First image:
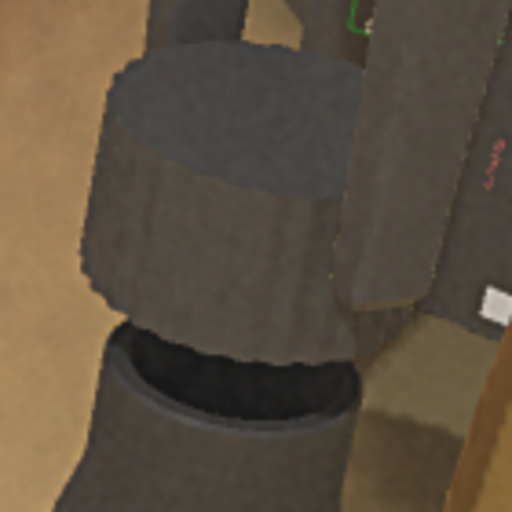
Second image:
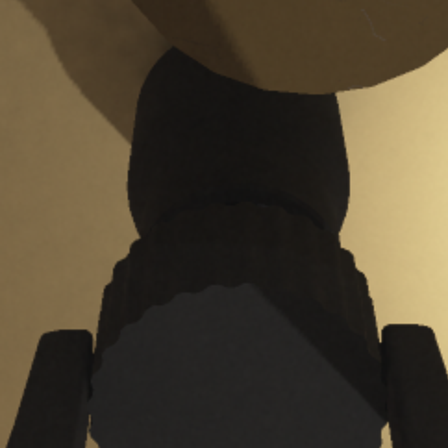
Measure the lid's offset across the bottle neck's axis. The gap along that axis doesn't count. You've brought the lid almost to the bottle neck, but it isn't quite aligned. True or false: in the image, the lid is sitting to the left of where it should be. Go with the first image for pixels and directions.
True
